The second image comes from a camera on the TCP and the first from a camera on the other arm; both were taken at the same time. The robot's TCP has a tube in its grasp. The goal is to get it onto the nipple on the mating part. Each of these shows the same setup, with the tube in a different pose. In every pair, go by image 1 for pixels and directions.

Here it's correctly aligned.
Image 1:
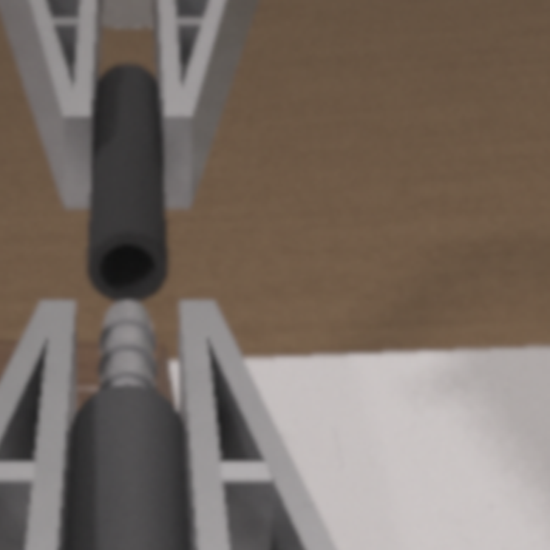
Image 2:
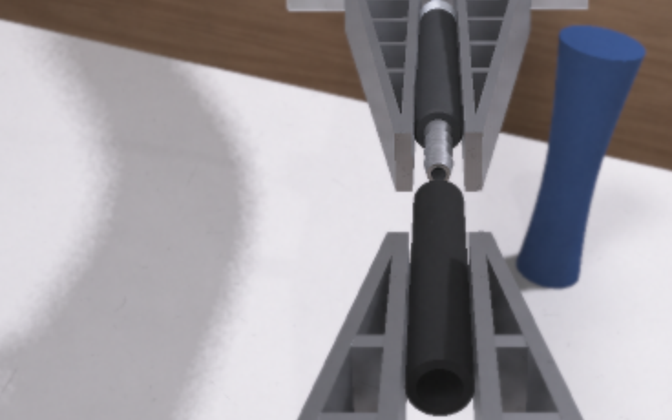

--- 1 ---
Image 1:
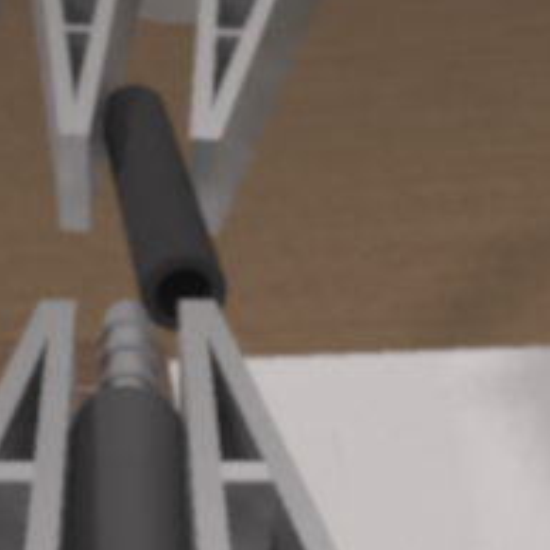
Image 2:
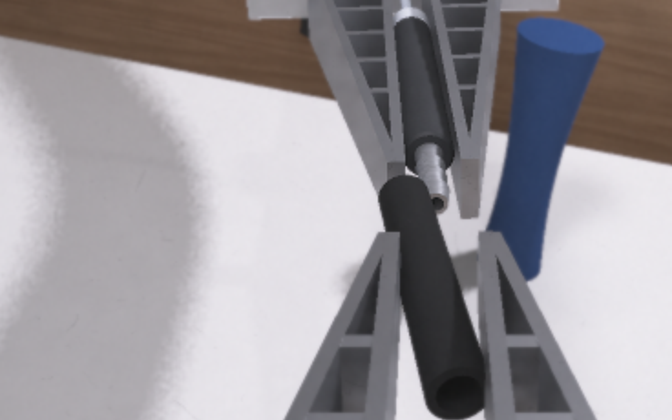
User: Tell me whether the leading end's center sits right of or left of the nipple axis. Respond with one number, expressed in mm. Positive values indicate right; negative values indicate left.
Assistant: 6.0

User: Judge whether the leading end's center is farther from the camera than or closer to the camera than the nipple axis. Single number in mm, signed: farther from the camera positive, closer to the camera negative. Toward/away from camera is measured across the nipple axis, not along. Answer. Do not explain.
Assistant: -2.3

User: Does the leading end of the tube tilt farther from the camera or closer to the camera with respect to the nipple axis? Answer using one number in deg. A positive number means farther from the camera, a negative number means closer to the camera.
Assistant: -2

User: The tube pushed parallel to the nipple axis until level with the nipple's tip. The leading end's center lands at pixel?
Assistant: (184, 299)

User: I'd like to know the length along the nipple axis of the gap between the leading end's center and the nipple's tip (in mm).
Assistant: 0.8 mm

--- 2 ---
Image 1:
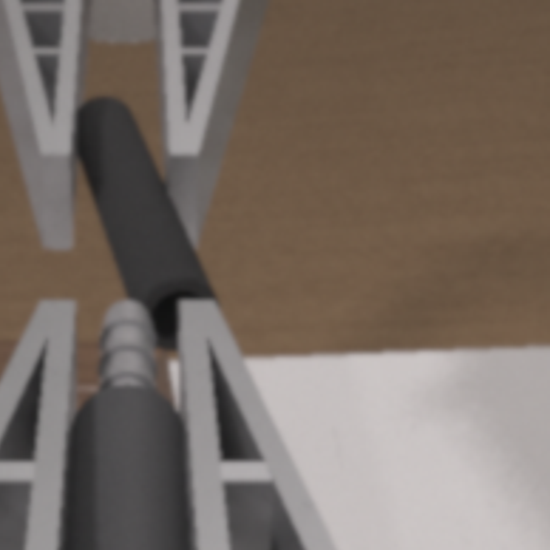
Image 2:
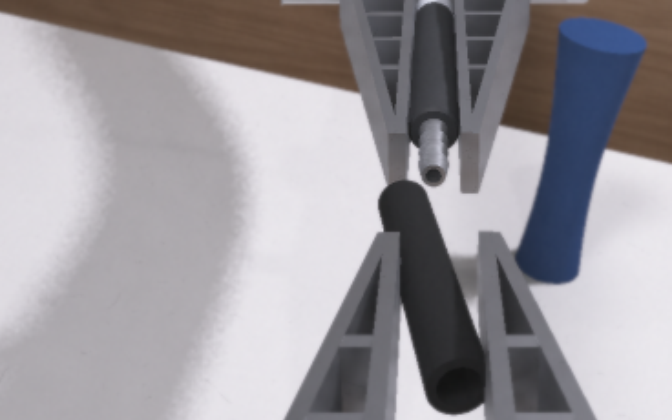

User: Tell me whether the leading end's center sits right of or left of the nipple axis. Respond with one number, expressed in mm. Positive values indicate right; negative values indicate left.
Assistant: 5.5

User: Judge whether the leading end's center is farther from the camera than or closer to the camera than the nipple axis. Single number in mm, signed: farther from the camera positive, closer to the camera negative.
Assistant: 2.8

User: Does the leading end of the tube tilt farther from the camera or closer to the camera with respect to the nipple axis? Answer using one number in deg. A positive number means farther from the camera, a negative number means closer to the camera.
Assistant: 1

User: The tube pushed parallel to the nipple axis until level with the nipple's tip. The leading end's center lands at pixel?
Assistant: (180, 341)

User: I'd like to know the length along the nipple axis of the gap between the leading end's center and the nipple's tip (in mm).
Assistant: 4.9 mm
